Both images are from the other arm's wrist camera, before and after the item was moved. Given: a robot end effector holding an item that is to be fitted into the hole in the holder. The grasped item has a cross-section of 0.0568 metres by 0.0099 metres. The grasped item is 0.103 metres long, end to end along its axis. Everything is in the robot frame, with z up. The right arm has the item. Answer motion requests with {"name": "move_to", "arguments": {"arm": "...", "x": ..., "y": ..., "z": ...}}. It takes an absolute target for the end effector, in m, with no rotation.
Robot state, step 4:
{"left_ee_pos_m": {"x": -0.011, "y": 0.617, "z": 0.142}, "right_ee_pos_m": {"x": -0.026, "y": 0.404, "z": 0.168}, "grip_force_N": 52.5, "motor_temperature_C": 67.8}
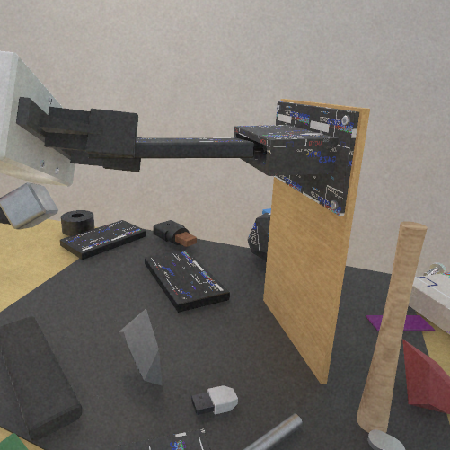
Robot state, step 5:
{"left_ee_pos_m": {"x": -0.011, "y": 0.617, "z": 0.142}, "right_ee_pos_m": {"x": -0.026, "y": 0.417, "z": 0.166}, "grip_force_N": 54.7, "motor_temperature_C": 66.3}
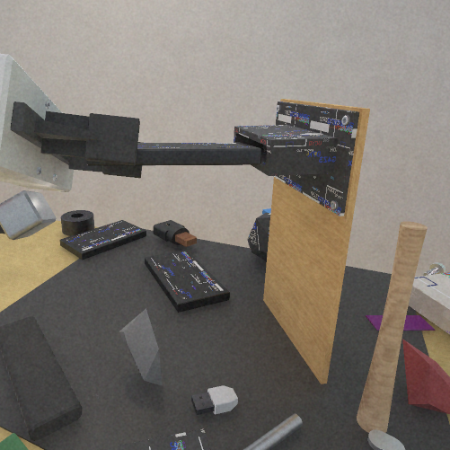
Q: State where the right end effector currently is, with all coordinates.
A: {"x": -0.026, "y": 0.417, "z": 0.166}
